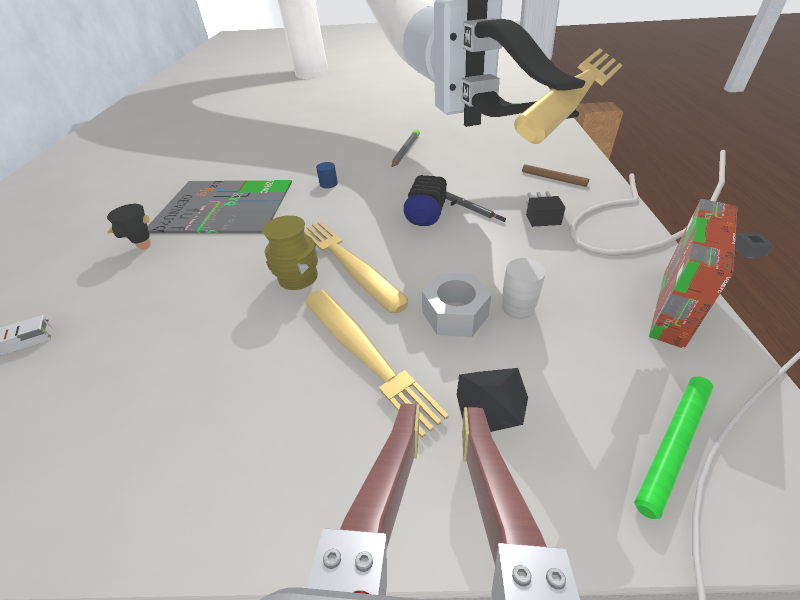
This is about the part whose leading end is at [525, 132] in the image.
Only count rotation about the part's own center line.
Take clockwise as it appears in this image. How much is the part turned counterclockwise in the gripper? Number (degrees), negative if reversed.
-29
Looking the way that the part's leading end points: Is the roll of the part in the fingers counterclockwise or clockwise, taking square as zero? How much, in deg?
Counterclockwise, 29 degrees
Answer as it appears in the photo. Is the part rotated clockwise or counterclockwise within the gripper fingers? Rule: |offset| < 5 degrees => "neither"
Clockwise
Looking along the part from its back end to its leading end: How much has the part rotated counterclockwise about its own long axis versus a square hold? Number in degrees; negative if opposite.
29
